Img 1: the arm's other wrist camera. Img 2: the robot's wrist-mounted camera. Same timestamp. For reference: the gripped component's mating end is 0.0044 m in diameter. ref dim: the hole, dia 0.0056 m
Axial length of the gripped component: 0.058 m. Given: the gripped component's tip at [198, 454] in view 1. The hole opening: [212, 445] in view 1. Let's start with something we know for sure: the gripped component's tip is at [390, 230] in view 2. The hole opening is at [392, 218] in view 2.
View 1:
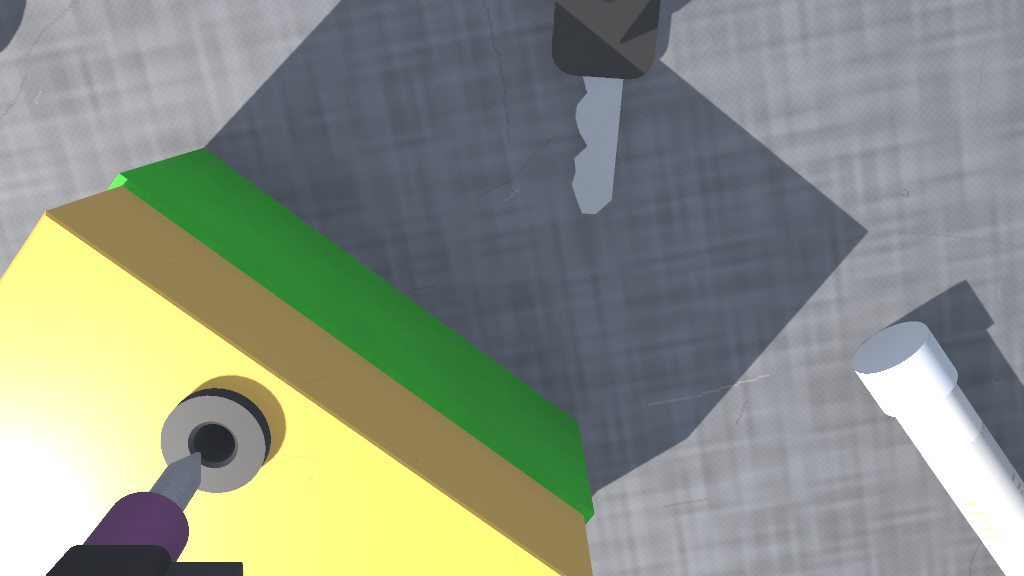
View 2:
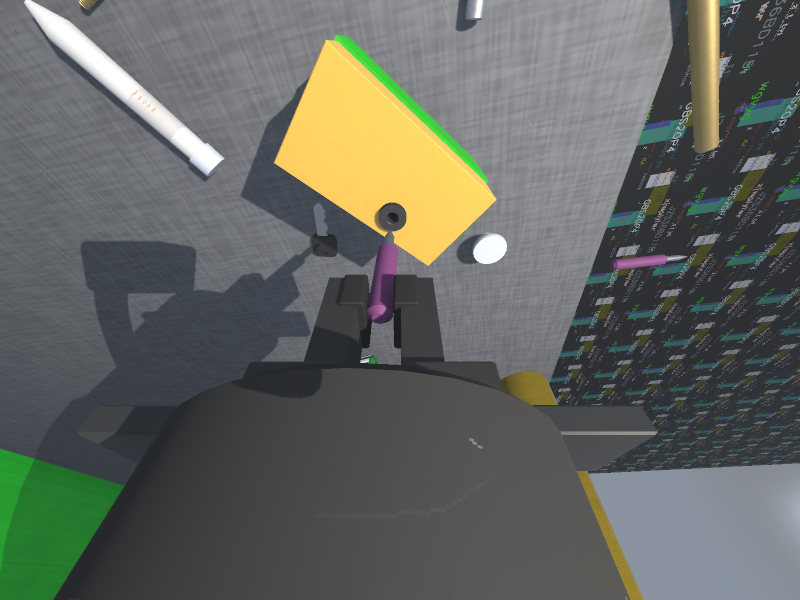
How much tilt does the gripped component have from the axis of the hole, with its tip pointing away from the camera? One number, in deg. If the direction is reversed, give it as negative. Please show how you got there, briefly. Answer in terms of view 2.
If it were straight, the gripped component would be seen about 29° from end-on
It's seen about 28° from end-on
Its tail end leans 29 - 28 = 1° towards the camera, so its tip points away from the camera
Answer: +1
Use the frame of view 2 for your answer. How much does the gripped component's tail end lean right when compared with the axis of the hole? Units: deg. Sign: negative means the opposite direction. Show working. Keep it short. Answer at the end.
Tip at [390, 230]
50 mm back along its center line: [381, 301]
If it were straight, that would be at [386, 302]
The difference has a component of 5.3 px left
At about 2.94 px/mm, that's 5.3 / 2.94 = 1.8 mm
Its tail end leans asin(1.8 / 50) = 2° that way, so its tip points right
Answer: -2
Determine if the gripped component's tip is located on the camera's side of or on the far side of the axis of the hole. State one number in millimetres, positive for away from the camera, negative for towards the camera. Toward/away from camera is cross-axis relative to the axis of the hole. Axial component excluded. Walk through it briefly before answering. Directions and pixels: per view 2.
View 2: tip at [390, 230], hole at [392, 218]
View 1: tip at [198, 454], hole at [212, 445]
Let g be the gap along the axis, d the offset away from view 2's camera, and s the offset to the right in view 2
s ≈ -0.7 mm
In view 2 it looks 5.5 mm out along the axis: 0.44 g + 0.9 d = 5.5
In view 1 it looks 1.9 mm out along the axis: 0.48 g - 0.72 d + 0.5 s = 1.9
Solving: g = 8.0 mm, d = 2.2 mm
Answer: +2.2
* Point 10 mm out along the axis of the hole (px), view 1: [187, 478]
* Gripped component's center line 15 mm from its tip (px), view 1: [158, 512]
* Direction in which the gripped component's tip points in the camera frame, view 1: [-0.04, -0.25, 0.97]
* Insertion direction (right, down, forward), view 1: [0.00, -0.24, 0.97]
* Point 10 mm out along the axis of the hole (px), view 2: [391, 228]
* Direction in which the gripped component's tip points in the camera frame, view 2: [0.04, -0.67, 0.74]
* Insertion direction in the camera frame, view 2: [0.00, -0.68, 0.73]
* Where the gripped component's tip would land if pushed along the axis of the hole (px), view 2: [390, 222]
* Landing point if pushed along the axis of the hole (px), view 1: [217, 429]
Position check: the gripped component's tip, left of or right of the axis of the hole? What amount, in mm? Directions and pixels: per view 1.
Right, 0.8 mm
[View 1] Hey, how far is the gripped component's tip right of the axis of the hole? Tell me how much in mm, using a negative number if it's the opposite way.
+0.8
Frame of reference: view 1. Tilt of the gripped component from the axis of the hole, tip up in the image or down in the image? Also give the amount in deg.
Up, 1°
